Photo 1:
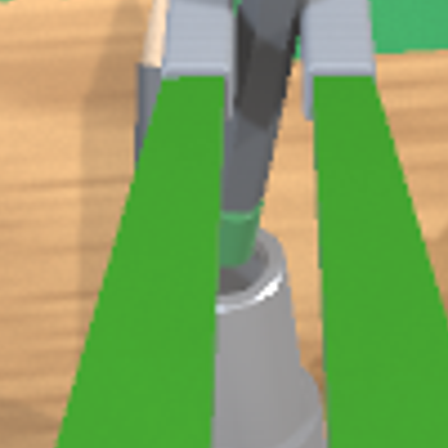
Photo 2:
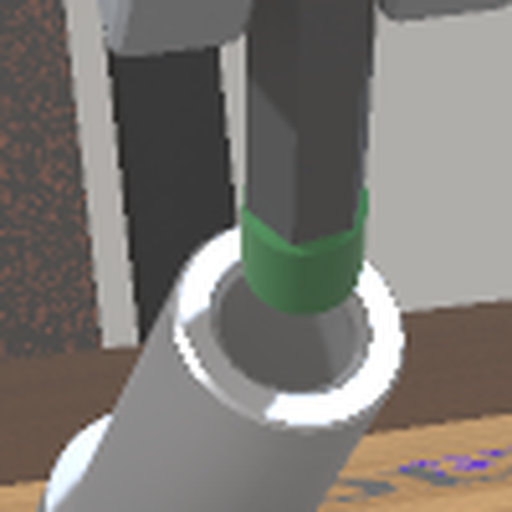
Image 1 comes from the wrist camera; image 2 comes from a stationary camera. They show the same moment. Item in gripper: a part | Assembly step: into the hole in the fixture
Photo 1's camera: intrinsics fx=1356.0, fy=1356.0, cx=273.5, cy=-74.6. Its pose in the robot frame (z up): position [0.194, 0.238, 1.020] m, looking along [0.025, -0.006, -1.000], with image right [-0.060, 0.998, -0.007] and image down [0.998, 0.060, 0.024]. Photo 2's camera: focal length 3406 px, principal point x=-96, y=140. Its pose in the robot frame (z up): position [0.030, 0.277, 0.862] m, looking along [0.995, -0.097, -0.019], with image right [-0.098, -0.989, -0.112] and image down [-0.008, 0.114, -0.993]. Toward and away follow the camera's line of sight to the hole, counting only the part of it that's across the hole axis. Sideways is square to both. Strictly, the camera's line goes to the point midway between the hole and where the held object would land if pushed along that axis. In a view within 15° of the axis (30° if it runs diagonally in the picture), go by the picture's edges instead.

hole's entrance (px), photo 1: x=227, y=263
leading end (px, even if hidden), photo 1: x=223, y=250
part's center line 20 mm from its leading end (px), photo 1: x=246, y=133
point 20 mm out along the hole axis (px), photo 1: x=207, y=150
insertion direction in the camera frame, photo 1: [0.11, 0.83, 0.54]
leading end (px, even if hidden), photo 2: x=302, y=268
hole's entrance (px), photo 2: x=291, y=321
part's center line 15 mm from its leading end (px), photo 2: x=306, y=152
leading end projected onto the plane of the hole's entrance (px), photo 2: x=285, y=300
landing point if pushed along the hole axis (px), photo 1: x=227, y=272
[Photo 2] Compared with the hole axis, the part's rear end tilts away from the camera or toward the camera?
toward
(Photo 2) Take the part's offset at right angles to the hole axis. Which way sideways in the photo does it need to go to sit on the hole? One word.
right
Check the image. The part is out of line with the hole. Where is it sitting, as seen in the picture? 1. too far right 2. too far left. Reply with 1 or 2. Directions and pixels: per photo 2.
2
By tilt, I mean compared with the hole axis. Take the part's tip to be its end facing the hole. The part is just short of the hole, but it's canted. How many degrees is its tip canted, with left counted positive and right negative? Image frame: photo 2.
-11°
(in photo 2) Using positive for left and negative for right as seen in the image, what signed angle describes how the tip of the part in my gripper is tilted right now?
-11°
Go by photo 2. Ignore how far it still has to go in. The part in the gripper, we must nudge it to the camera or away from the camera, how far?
To the camera, 1.3 mm.
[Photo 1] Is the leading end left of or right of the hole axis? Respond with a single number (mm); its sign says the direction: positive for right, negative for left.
-0.3
